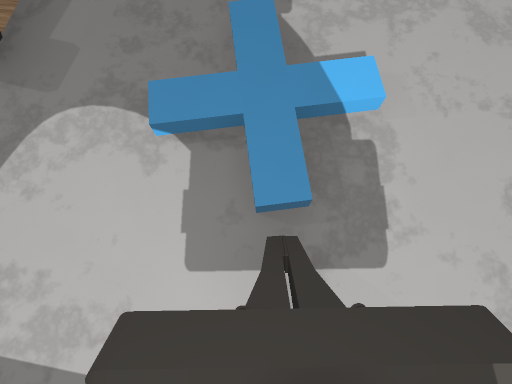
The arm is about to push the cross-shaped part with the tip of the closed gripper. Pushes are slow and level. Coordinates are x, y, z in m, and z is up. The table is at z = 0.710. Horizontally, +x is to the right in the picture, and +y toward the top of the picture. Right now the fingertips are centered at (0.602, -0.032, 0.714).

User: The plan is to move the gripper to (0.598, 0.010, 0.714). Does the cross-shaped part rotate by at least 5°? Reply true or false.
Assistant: false

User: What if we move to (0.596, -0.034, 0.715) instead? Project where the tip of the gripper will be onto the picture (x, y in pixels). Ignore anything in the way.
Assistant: (269, 247)
